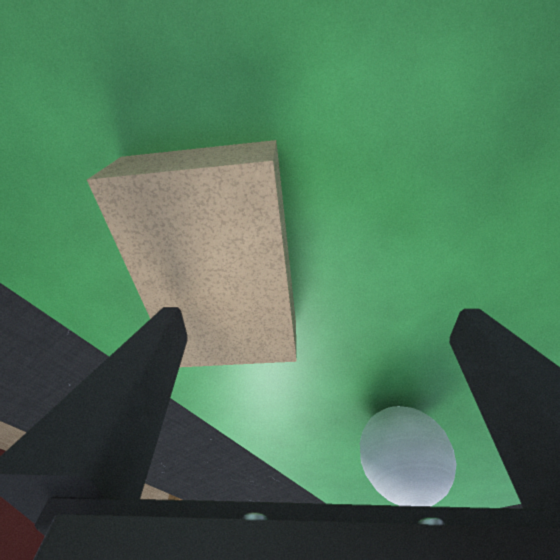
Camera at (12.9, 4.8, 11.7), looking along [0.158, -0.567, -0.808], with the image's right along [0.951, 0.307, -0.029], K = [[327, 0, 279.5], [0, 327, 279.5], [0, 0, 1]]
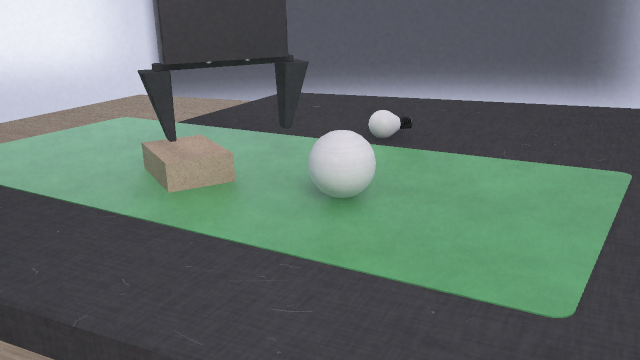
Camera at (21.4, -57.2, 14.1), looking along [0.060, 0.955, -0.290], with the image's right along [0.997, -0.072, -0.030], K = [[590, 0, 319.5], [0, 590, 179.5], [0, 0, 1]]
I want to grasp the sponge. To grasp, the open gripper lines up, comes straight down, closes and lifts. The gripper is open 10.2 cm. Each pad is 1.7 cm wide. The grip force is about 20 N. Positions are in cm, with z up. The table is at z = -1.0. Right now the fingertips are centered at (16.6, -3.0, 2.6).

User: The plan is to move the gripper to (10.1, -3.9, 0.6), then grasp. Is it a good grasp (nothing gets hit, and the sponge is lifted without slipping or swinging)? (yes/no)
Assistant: no

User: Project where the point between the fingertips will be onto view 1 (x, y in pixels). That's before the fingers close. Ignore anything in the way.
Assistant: (158, 265)

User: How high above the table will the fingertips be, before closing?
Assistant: 1.6 cm

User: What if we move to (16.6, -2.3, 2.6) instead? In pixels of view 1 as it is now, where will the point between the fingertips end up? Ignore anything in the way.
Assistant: (325, 309)

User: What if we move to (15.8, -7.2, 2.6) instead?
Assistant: (264, 383)

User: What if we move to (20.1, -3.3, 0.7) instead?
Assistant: (385, 317)
